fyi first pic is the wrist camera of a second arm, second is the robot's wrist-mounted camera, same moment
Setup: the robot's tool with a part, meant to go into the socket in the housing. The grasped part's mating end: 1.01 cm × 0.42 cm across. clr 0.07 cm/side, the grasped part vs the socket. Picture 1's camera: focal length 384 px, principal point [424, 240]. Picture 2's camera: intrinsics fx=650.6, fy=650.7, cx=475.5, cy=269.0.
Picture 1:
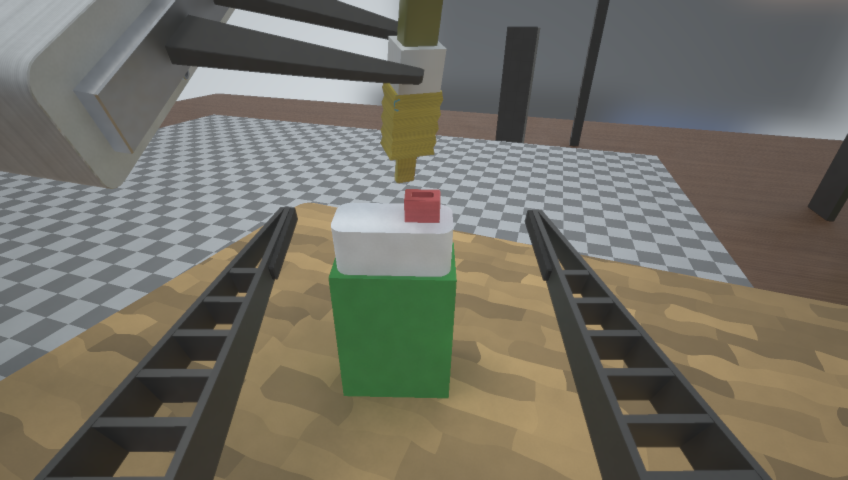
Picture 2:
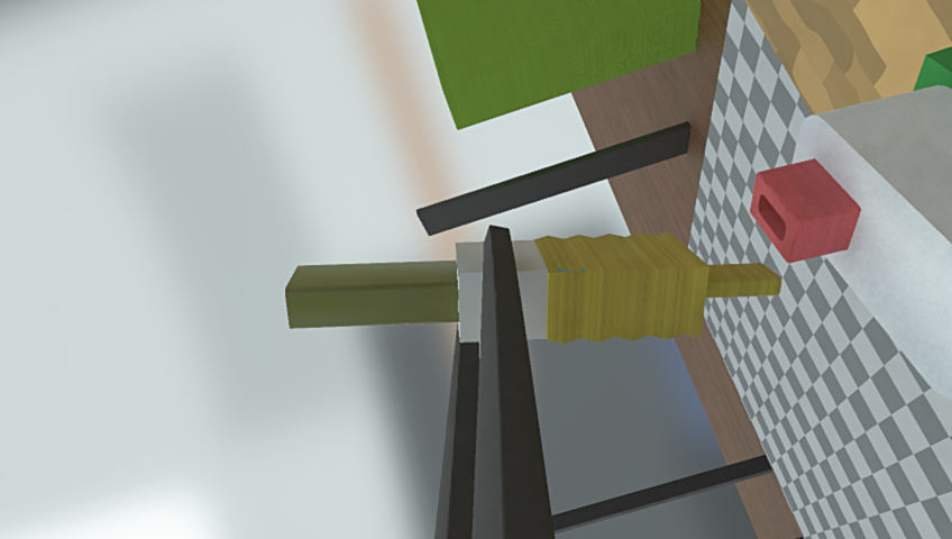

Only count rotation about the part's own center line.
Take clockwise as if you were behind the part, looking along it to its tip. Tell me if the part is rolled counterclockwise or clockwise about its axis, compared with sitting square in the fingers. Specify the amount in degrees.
Counterclockwise, 25 degrees
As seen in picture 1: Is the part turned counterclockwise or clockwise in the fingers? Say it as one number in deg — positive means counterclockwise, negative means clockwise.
25
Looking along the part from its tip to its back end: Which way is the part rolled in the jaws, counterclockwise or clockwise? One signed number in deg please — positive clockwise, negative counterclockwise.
25
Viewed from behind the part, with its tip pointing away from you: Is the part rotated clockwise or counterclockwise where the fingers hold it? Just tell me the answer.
Counterclockwise
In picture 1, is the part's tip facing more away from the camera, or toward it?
Away
